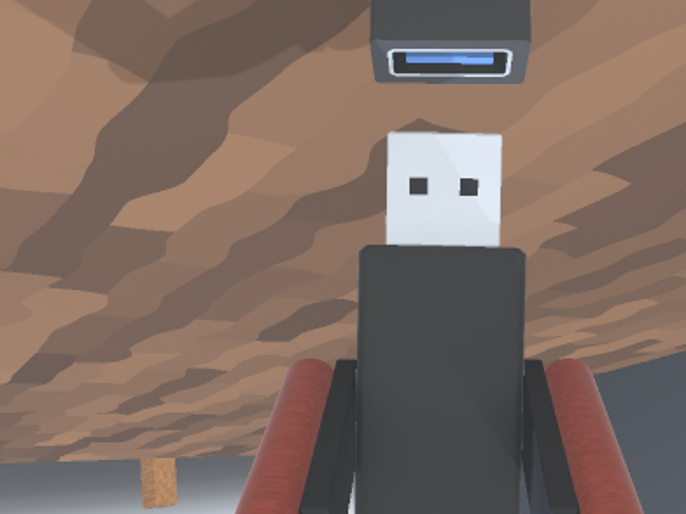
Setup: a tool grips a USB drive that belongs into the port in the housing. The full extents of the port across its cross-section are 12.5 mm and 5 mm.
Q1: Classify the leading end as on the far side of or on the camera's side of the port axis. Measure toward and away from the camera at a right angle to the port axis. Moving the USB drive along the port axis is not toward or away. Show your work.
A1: Leading end at (444, 136), port at (449, 62)
Gap along the axis ≈ 8.9 mm
Pushed straight in, it lands at (445, 59)
Its miss has a component of 2.9 px towards the camera
Scale that way ≈ 4.61 px/mm
Offset = 2.9 / 4.61 = 0.6 mm
Final answer: Camera's side
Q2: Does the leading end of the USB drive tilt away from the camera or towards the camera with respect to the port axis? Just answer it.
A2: Towards
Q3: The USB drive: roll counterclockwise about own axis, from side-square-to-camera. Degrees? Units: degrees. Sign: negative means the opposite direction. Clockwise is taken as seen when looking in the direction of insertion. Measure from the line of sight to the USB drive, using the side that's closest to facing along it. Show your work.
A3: Across its leading end, its midline runs from (388, 135) to (500, 137)
Square to the camera, that would run from (388, 135) to (500, 137)
So it's rolled about 0°
Final answer: 0
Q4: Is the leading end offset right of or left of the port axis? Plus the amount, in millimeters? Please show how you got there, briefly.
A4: Leading end at (444, 136), port at (449, 62)
Gap along the axis ≈ 8.9 mm
Pushed straight in, it lands at (445, 59)
Its miss has a component of 4.6 px left
Scale that way ≈ 9.17 px/mm
Offset = 4.6 / 9.17 = 0.5 mm
Final answer: 0.5 mm left
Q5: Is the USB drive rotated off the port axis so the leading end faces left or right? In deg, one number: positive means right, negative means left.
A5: 1
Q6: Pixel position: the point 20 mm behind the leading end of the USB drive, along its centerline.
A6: (441, 323)
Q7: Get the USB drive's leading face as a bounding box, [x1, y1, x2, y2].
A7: [387, 130, 502, 142]
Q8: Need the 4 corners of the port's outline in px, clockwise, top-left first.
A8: (391, 50), (508, 51), (505, 74), (393, 73)
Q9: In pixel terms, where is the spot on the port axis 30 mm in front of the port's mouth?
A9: (448, 330)
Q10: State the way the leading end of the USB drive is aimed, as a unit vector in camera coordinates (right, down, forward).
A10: [0.02, -1.00, -0.04]
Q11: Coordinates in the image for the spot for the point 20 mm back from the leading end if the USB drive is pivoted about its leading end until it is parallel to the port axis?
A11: (443, 318)
